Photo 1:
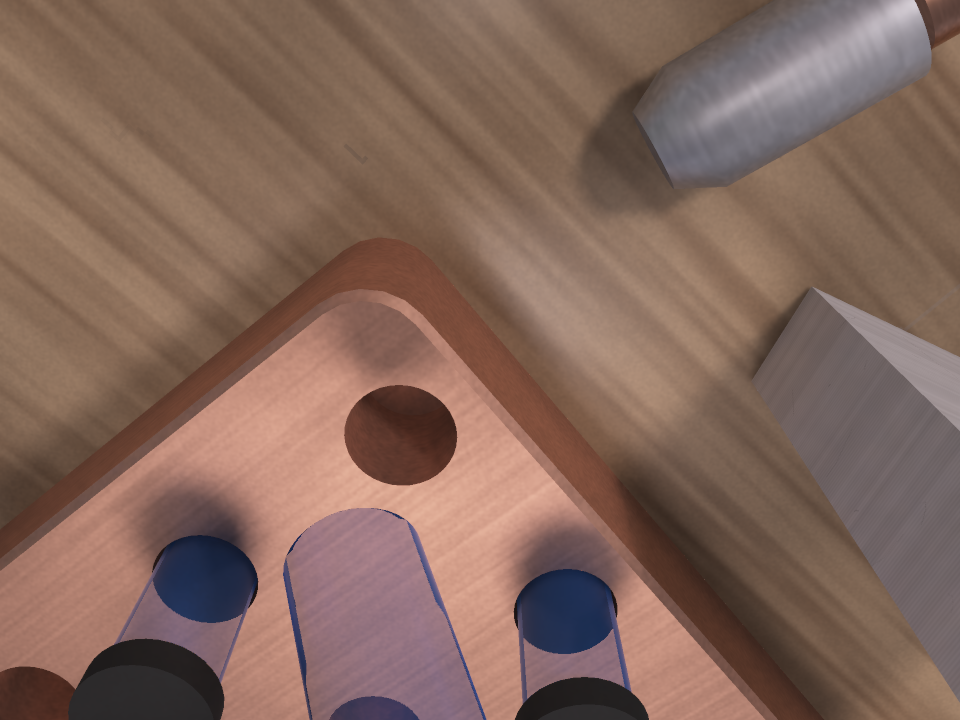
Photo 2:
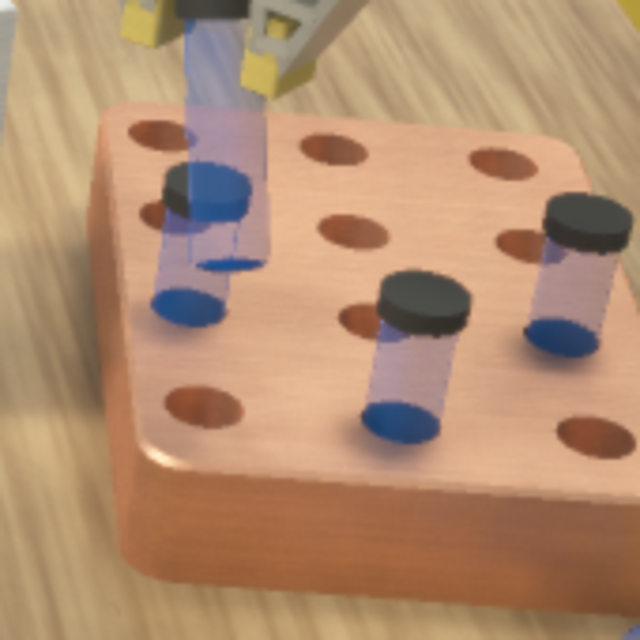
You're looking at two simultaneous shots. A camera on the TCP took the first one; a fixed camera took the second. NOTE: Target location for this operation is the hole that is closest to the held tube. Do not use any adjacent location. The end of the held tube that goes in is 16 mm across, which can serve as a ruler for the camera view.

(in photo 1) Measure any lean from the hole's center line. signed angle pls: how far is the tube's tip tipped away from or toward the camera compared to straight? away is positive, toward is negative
-5°

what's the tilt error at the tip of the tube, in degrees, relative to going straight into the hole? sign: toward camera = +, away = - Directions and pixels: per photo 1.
+5°

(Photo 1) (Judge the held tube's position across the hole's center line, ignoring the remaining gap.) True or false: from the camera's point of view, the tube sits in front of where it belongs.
True

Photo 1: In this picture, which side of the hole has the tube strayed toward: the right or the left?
It has strayed toward the left.

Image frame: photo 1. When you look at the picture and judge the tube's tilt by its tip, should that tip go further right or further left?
The tip should go further right.

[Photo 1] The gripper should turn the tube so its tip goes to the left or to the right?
So the tip goes to the right.
